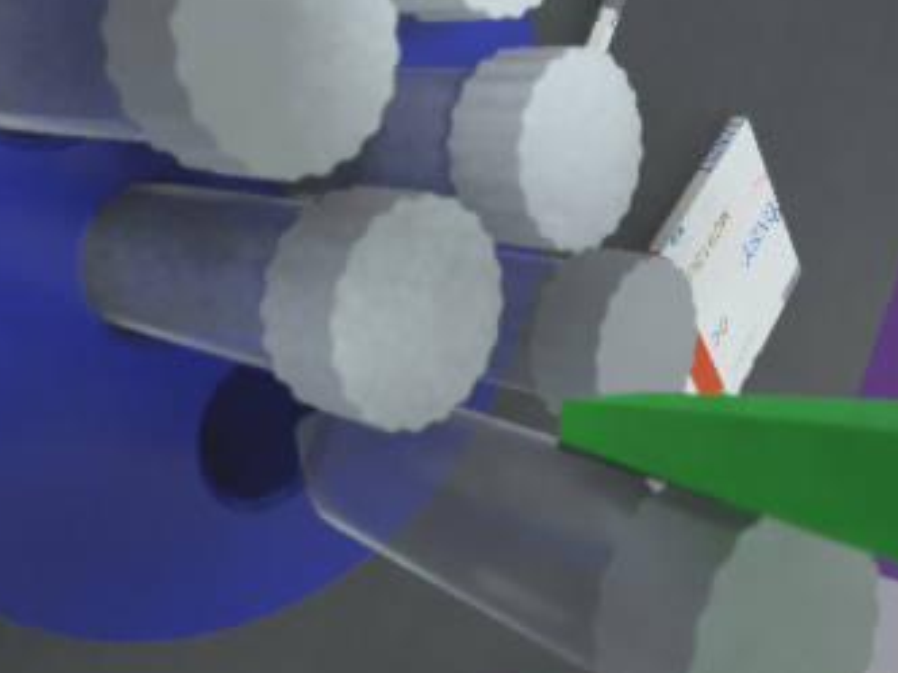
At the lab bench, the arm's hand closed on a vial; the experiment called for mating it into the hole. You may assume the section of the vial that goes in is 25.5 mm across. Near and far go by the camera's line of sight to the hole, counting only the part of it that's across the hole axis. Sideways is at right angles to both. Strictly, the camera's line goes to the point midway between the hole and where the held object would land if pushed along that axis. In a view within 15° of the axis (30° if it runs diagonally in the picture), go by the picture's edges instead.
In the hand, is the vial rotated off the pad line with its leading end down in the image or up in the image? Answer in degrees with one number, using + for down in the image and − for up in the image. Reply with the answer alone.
-3
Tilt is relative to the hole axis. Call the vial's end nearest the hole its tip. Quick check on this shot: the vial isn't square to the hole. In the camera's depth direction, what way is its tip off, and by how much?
Away from the camera, 12°
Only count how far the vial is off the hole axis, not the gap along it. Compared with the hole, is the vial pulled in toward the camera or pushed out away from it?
Pushed out
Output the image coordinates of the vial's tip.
(311, 431)
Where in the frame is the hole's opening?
(269, 429)
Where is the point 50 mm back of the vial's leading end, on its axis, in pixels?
(463, 497)
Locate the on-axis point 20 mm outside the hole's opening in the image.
(338, 454)
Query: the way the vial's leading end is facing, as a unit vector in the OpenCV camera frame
[-0.61, -0.06, 0.79]
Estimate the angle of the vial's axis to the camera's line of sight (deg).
30°
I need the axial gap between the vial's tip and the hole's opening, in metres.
0.0062 m
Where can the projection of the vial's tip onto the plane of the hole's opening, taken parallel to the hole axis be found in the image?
(290, 424)
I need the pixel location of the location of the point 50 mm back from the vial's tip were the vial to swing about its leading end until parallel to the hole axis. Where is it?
(513, 500)
